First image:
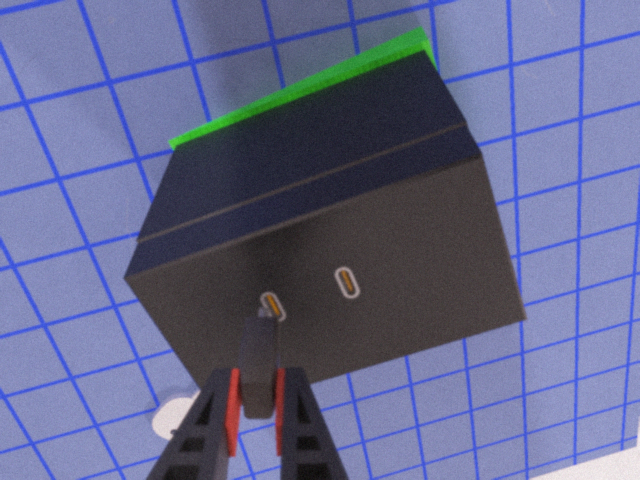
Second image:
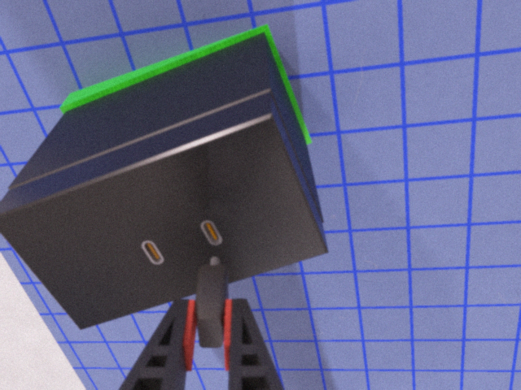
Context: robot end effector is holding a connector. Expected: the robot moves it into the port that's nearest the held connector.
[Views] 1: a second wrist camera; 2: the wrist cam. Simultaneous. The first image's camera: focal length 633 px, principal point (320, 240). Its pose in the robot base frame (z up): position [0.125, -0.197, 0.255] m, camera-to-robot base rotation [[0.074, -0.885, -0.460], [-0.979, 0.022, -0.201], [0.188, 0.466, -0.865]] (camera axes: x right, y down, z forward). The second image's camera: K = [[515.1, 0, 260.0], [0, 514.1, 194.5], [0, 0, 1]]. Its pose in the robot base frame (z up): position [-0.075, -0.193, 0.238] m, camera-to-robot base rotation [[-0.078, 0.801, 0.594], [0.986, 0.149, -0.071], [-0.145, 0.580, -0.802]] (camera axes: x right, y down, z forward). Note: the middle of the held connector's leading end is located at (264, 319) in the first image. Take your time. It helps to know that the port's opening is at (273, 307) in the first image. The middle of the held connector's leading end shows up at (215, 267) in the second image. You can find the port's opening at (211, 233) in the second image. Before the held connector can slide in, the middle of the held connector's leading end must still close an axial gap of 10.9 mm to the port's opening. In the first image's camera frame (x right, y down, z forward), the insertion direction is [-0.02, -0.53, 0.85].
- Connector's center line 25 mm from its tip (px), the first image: (257, 396)
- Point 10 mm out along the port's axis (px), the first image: (271, 332)
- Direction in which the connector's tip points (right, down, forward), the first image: [-0.02, -0.53, 0.85]
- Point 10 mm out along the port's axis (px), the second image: (209, 252)
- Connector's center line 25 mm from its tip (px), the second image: (210, 329)
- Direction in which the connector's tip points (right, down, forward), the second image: [-0.02, -0.53, 0.85]
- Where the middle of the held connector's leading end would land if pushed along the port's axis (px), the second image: (217, 244)
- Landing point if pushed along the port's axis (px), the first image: (266, 292)
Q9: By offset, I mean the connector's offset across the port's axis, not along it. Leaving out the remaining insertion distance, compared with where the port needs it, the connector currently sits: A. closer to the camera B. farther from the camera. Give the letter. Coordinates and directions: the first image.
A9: A
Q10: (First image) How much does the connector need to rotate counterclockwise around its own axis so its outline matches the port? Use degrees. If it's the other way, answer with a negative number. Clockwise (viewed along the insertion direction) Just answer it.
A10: +22
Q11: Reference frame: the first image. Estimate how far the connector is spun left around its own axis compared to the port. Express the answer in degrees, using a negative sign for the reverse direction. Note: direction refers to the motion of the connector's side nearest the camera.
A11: -22
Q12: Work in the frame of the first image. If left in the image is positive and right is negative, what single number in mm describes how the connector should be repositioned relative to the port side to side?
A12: -2 mm
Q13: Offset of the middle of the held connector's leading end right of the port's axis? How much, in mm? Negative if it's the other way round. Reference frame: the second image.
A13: +2
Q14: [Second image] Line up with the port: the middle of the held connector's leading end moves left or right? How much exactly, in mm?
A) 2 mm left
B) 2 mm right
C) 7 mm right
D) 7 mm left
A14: A
